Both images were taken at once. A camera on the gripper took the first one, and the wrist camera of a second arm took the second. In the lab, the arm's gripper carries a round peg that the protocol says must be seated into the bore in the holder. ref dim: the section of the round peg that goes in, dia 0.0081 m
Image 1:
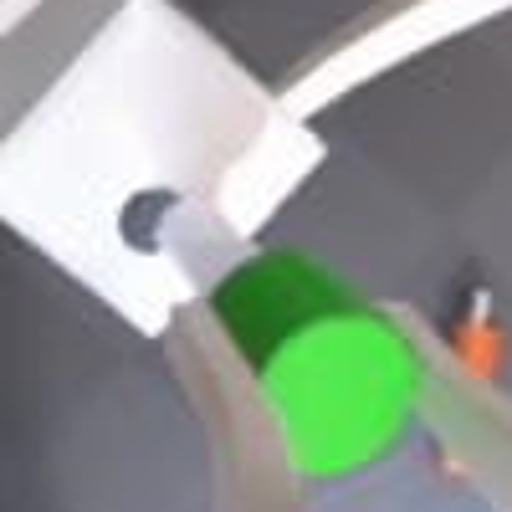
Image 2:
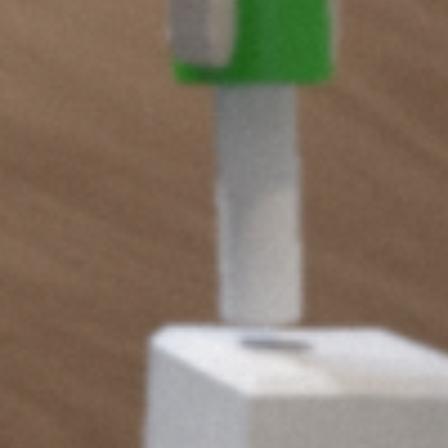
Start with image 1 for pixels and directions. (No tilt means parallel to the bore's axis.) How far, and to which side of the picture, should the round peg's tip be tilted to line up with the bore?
6.0° to the right
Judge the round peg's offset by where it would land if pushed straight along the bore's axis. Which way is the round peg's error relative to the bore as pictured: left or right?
Right
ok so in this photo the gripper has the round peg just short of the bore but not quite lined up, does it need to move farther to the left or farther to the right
farther to the left
